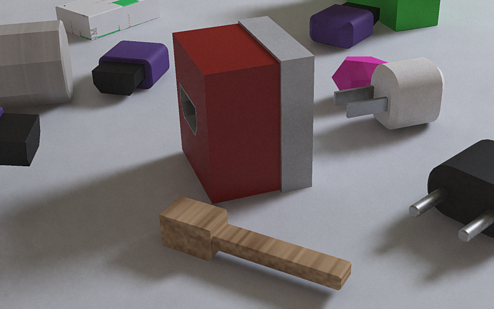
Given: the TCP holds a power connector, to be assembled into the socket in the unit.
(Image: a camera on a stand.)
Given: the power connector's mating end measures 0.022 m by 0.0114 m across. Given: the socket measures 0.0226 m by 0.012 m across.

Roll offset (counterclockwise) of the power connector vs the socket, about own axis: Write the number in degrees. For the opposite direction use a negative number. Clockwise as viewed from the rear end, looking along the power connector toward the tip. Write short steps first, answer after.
Across its tip, its midline runs from [32, 127] to [34, 156]
Matched to the socket, that would run from [32, 127] to [34, 156]
So it's rolled about 0°
=> 0

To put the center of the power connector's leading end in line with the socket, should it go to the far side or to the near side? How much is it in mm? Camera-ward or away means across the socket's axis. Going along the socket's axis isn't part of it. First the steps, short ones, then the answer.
Tip at [33, 142], socket at [188, 110]
Gap along the axis ≈ 57.5 mm
Pushed straight in, it lands at [188, 115]
Its miss has a component of 0.5 px to the far side
Scale that way ≈ 0.53 px/mm
Offset = 0.5 / 0.53 = 0.9 mm
=> Near side, 0.9 mm

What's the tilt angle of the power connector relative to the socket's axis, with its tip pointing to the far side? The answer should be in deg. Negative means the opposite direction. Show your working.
If it were straight, the power connector would be seen about 91° from end-on
It's seen about 102° from end-on
Its rear end leans 102 - 91 = 11° to the far side, so its tip points to the near side
=> -11

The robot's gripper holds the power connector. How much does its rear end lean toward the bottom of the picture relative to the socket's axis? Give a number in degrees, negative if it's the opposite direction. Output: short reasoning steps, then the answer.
Tip at [33, 142]
10 mm back along its center line: [5, 140]
If it were straight, that would be at [4, 147]
The difference has a component of 6.3 px toward the top of the picture
At about 2.82 px/mm, that's 6.3 / 2.82 = 2.2 mm
Its rear end leans asin(2.2 / 10) = 13° that way, so its tip points toward the bottom of the picture
=> -13
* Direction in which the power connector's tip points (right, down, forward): [1.00, 0.05, 0.08]
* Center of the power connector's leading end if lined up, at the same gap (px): [32, 137]
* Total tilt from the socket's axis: 18 deg
